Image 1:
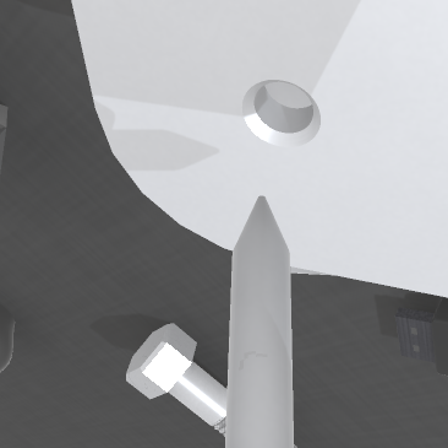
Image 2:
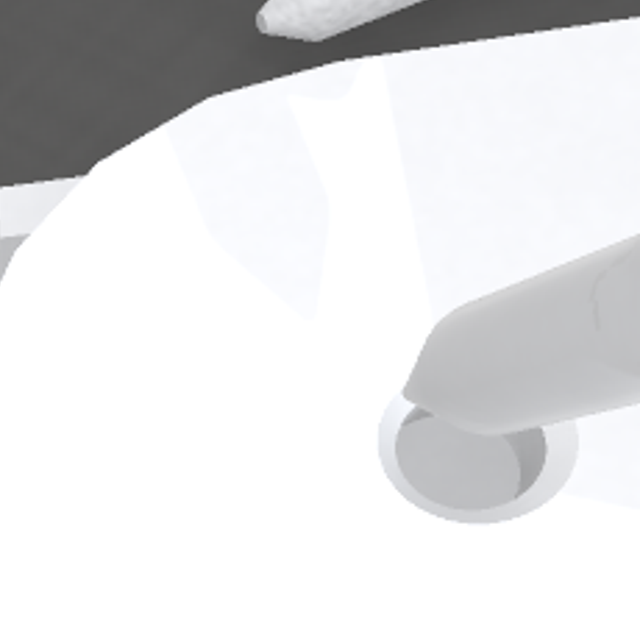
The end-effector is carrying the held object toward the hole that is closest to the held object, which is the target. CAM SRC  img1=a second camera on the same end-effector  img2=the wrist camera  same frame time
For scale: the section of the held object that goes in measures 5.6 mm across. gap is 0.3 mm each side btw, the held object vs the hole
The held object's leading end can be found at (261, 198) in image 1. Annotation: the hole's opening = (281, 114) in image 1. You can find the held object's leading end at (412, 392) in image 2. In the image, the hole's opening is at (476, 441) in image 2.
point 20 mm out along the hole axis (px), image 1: (228, 262)

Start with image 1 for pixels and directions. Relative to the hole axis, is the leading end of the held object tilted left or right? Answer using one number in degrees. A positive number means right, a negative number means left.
-12

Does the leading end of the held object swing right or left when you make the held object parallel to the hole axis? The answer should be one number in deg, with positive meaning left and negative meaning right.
-12

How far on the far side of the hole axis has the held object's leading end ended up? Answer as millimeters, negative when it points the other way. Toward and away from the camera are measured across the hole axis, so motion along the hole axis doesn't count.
+4.3

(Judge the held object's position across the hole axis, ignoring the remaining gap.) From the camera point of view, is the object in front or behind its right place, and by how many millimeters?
Behind, 4.3 mm

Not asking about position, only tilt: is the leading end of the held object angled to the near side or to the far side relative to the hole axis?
far side

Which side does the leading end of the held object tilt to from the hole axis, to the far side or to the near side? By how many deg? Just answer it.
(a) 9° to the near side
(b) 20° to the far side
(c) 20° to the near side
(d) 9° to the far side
d
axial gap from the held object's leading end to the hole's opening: 7.5 mm
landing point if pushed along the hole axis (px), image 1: (279, 148)
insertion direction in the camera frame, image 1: [0.25, -0.84, 0.48]
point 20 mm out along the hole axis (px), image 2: (631, 265)
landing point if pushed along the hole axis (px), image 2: (371, 447)
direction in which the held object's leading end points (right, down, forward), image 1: [0.00, -0.82, 0.58]

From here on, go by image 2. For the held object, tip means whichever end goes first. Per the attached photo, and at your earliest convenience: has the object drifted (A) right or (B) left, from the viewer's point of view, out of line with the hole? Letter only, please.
B

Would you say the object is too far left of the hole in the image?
Yes
